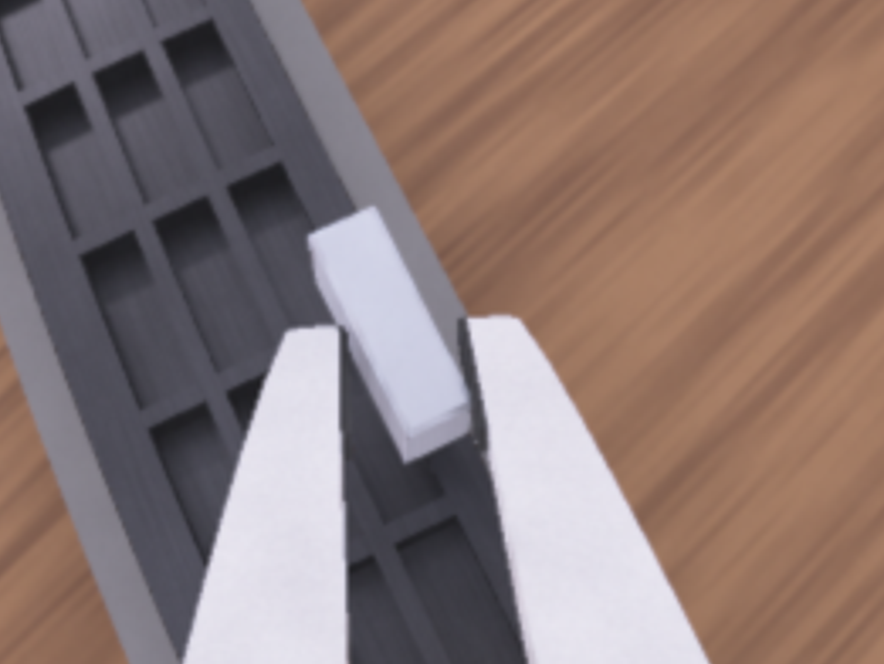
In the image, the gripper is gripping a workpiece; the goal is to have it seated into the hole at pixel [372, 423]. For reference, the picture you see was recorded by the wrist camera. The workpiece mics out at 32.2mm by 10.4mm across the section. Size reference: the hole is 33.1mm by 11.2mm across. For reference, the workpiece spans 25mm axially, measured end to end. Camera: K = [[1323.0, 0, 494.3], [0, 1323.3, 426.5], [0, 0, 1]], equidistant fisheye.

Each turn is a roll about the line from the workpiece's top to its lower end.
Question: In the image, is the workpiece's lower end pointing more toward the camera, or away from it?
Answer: away

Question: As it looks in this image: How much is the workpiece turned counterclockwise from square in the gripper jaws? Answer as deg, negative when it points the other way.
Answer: 22
